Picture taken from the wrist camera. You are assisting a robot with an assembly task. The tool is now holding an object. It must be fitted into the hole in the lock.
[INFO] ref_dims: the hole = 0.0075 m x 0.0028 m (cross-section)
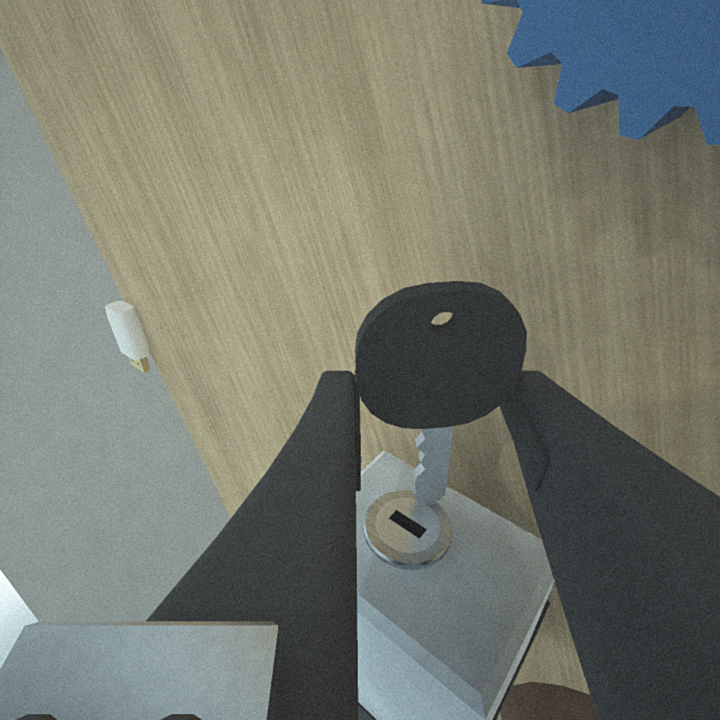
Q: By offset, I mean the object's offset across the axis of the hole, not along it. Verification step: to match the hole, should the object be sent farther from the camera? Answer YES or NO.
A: NO
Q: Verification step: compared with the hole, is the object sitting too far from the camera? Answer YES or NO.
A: YES
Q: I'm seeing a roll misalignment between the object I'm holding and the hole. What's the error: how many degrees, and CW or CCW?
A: 43° CCW
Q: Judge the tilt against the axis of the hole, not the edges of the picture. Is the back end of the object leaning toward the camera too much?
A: Yes
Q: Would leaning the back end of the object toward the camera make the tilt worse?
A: Yes
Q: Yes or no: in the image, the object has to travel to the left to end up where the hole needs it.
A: Yes
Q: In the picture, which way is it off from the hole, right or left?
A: right
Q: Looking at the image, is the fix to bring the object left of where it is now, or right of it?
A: The fix is to bring it left.
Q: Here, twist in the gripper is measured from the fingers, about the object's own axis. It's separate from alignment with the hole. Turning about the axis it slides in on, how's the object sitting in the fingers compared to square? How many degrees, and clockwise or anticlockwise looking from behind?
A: 3 degrees anticlockwise
